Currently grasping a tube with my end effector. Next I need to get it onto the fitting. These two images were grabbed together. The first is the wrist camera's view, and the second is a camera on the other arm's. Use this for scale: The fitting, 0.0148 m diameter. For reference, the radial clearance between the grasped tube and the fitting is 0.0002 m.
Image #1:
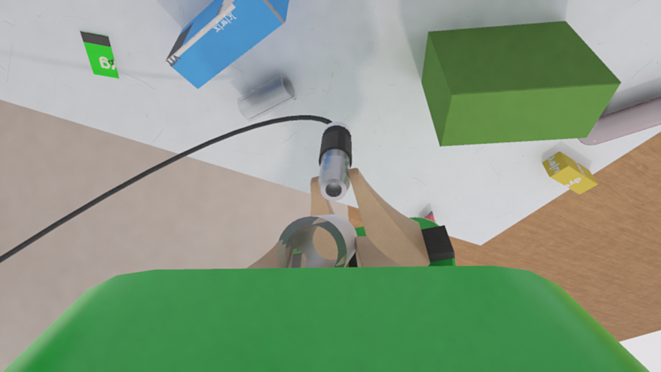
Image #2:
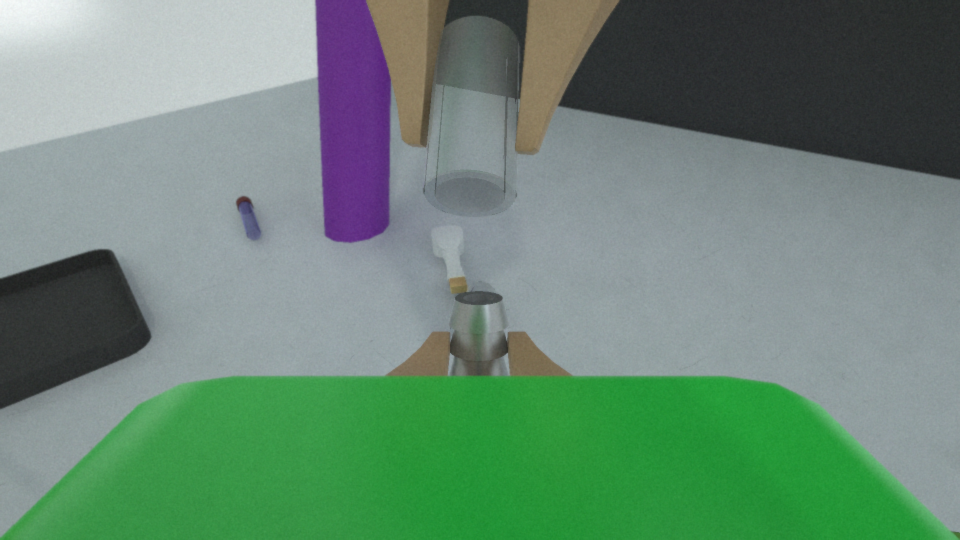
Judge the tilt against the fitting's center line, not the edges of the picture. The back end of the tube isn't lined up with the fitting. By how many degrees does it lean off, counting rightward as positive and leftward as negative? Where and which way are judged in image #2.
+2.7°

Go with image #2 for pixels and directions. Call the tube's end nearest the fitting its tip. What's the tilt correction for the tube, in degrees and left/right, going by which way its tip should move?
2.7° right

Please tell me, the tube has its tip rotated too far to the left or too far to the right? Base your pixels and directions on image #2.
Too far to the left.

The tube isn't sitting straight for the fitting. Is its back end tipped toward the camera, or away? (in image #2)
Away

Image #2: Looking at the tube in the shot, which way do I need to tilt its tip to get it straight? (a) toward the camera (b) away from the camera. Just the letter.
b

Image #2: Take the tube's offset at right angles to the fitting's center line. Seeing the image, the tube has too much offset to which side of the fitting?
The left

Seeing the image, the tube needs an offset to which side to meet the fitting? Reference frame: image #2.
The right

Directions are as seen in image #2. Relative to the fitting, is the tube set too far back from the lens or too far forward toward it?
Too far forward toward the lens, 7.4 mm.
